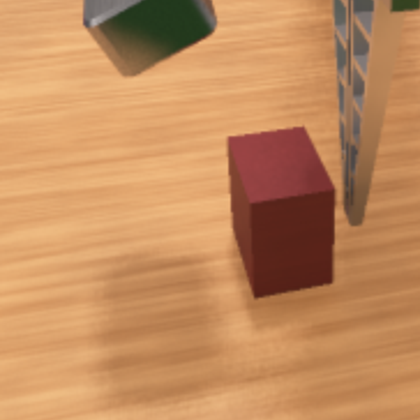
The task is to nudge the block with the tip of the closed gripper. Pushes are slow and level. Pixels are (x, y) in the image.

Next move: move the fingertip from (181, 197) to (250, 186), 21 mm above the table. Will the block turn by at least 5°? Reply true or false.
true
